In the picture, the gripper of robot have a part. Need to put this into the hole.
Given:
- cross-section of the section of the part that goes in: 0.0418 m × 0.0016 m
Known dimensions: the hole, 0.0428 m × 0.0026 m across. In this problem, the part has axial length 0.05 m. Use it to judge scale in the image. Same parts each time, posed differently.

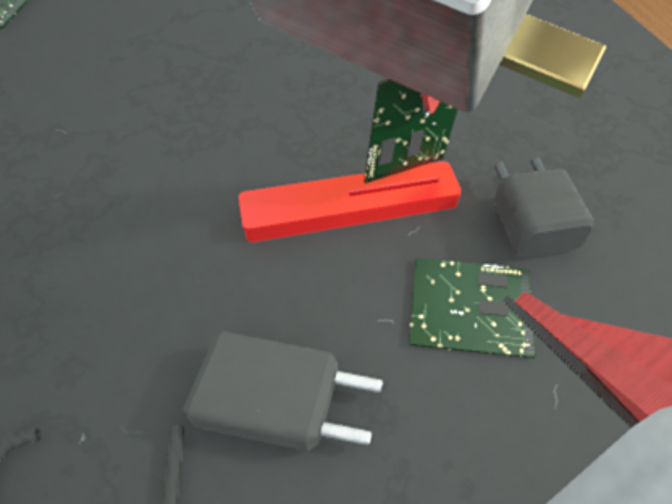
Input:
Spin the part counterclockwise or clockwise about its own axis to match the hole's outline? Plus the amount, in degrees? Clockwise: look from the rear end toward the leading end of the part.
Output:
16° clockwise
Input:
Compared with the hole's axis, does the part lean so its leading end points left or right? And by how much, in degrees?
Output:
5° left
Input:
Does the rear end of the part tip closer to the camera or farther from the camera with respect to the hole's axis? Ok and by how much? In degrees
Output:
3° farther
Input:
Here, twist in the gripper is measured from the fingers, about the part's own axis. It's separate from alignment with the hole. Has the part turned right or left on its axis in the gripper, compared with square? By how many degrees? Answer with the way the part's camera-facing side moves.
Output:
31° left

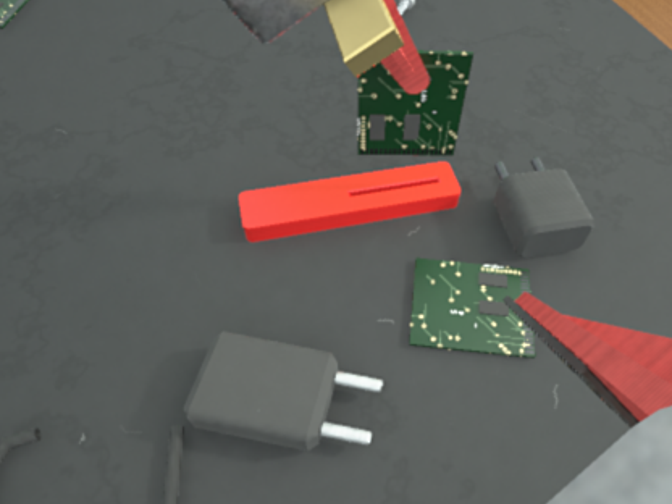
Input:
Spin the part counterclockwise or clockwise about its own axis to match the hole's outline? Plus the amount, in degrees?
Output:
12° counterclockwise
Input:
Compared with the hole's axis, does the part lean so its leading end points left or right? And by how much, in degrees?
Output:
0°
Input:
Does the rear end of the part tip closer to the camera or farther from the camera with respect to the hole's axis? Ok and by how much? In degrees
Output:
0°
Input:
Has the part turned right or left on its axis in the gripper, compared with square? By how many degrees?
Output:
12° left

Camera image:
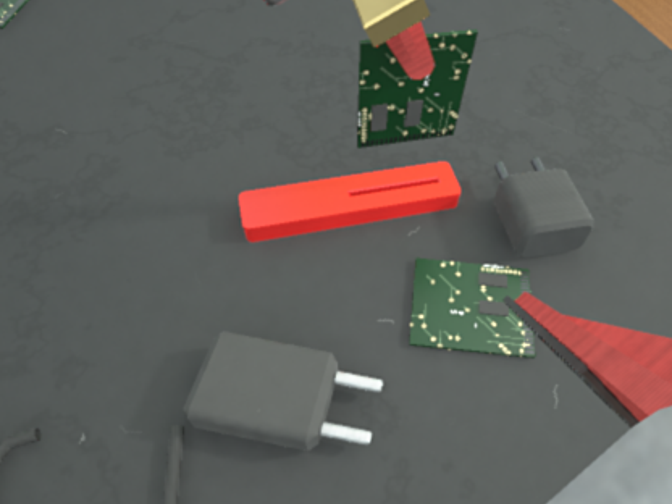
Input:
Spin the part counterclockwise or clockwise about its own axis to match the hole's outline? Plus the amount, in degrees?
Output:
0°
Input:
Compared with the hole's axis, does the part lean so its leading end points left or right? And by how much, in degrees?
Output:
1° left
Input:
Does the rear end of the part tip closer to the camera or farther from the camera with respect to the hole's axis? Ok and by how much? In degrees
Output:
4° closer
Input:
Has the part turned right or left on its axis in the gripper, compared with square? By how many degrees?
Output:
0°

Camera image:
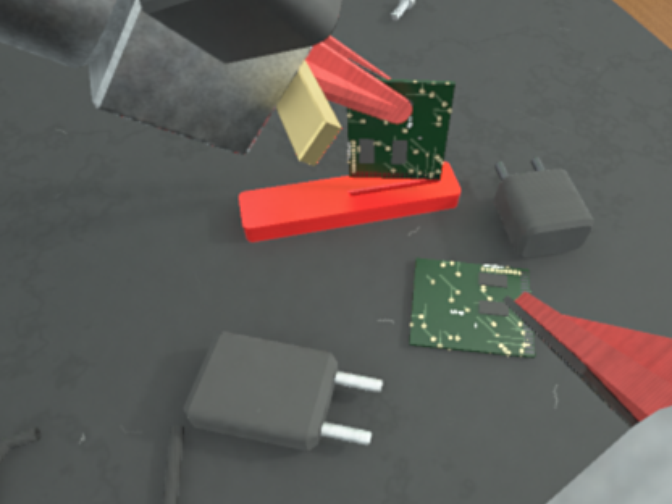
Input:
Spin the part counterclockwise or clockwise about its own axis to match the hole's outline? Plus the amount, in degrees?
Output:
15° counterclockwise
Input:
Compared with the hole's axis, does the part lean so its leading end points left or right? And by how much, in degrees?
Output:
1° right
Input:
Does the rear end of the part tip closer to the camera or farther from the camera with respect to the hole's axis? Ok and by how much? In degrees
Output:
4° farther
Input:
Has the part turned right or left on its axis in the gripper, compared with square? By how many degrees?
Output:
22° left

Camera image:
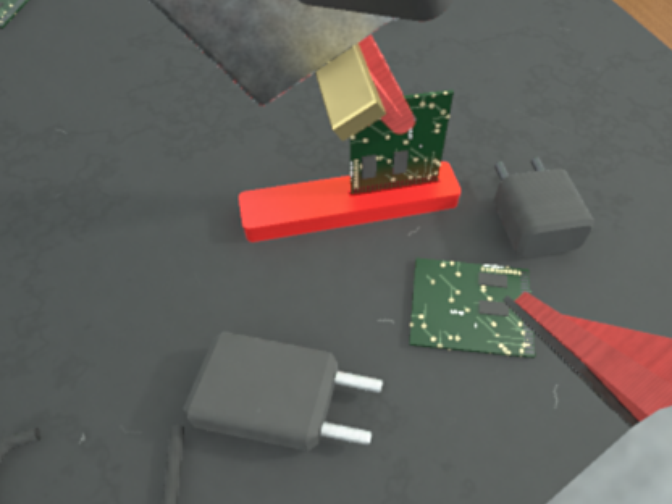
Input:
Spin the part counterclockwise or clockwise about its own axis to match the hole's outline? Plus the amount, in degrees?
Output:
0°
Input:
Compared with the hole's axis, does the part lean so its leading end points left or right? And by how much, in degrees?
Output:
0°
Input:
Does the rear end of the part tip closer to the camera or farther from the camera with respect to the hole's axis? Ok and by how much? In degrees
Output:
0°
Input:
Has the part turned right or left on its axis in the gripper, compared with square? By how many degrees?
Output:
0°

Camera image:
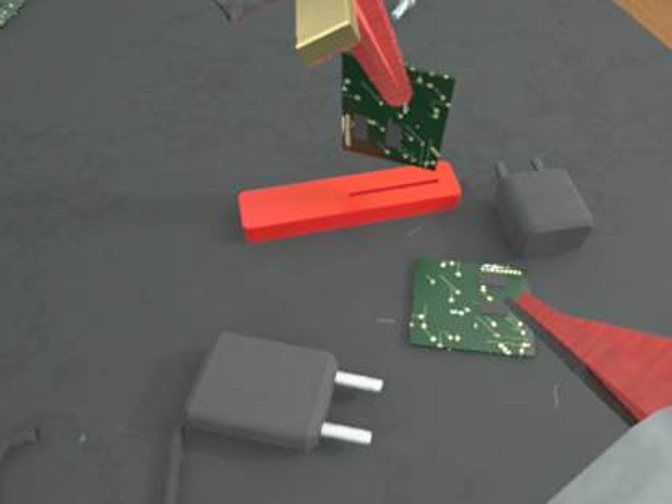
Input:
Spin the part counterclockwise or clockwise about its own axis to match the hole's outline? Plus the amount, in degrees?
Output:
29° counterclockwise
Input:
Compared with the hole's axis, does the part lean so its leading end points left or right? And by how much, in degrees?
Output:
1° left
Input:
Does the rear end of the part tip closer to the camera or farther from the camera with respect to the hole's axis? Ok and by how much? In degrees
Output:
4° closer
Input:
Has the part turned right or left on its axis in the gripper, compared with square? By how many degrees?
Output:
21° left

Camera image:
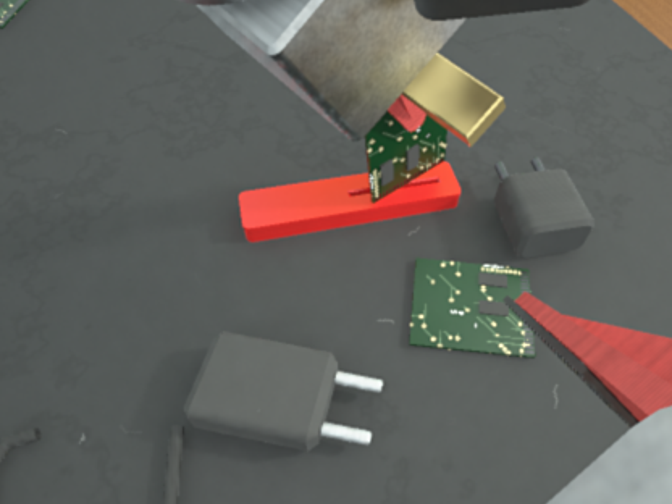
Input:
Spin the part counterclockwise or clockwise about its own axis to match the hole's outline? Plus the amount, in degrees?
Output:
22° clockwise
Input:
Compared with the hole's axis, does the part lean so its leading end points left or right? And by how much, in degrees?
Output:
5° right
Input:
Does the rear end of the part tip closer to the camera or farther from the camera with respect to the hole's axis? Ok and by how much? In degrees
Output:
4° closer
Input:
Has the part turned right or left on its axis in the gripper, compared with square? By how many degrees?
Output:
5° left

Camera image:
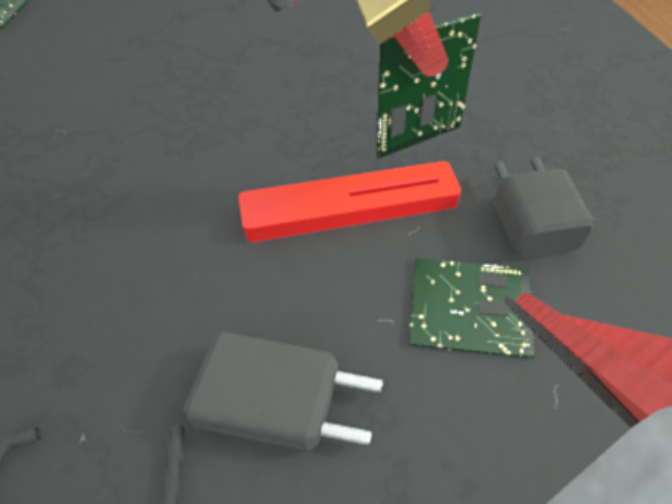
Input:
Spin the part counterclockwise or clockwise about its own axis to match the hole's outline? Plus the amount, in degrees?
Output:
18° clockwise
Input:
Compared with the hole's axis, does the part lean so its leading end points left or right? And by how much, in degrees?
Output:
1° right
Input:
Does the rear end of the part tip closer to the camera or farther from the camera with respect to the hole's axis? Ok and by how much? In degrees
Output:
3° farther
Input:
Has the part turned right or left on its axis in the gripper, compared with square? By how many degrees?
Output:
18° right
